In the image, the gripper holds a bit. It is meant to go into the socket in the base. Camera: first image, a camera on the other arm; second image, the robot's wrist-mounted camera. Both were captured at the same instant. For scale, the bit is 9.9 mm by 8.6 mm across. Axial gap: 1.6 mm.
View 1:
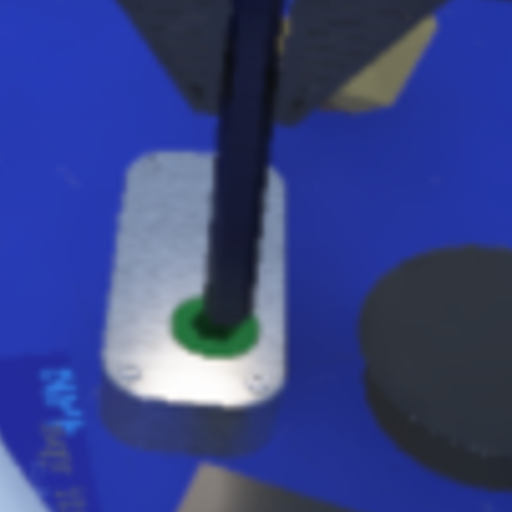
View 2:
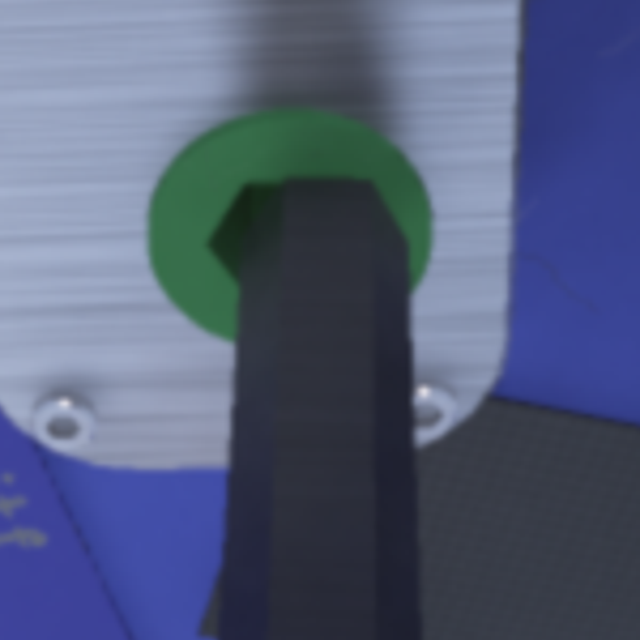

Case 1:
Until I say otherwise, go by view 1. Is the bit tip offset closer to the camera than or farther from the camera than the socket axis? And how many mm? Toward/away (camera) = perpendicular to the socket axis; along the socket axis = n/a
1.7 mm farther

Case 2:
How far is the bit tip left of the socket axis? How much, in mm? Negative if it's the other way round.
-2.1

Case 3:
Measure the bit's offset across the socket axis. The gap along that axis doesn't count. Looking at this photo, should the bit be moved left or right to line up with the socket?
It should be moved left.

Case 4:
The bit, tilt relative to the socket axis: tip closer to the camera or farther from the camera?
Closer

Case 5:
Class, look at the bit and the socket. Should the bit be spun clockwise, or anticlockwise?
anticlockwise

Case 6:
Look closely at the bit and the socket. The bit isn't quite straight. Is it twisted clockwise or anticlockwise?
clockwise

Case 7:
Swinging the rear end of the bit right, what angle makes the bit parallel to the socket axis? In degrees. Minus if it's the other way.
2

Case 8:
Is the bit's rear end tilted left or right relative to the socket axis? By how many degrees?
2° left
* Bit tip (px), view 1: [227, 314]
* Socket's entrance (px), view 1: [215, 324]
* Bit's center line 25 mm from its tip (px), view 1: [238, 204]
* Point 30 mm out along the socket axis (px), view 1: [231, 200]
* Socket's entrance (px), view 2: [289, 241]
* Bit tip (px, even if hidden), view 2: [325, 235]
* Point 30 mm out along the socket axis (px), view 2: [295, 595]
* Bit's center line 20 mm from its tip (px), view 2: [322, 441]
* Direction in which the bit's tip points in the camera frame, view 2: [0.05, -0.67, 0.74]
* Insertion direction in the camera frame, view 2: [0.01, -0.73, 0.69]
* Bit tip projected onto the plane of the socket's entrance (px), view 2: [325, 219]
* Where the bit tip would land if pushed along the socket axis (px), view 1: [227, 320]

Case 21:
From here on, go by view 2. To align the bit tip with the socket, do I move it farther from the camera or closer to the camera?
Farther

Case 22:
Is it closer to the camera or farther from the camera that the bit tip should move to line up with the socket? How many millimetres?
1.6 mm farther
